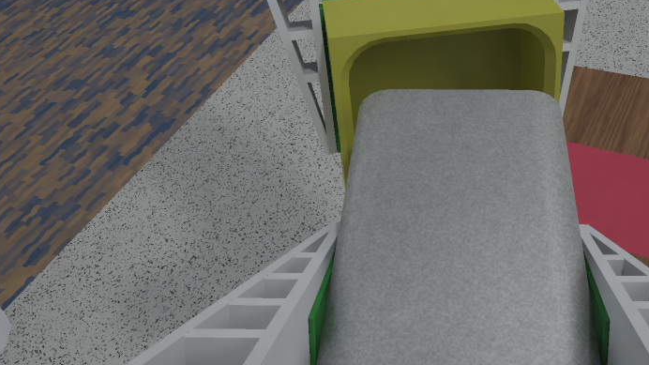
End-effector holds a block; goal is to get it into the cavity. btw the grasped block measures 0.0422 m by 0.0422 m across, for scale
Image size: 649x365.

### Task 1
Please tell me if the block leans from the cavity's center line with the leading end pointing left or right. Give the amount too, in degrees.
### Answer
16° right

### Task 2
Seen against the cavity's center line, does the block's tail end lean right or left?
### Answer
Left

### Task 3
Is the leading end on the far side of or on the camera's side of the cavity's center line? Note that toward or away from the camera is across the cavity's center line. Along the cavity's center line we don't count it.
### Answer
Far side

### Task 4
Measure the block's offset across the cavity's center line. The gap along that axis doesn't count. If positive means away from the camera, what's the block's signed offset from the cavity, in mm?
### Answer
+2.9 mm

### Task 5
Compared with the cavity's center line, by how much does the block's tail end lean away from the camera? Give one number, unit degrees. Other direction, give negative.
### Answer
7

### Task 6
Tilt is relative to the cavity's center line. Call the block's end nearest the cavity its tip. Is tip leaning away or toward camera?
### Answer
toward
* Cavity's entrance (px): [452, 127]
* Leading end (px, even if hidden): [459, 160]
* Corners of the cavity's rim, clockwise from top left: [345, 50], [549, 27], [541, 191], [363, 219]
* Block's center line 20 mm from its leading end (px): [459, 233]
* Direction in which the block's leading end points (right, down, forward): [0.01, -0.65, 0.76]
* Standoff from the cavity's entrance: 8.9 mm
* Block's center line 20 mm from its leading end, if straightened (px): [482, 217]
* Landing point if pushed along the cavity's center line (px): [451, 139]
